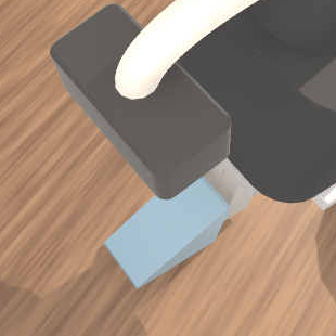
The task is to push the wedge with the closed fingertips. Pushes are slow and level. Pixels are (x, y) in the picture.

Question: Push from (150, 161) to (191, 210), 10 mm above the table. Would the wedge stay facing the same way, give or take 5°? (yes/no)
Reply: no
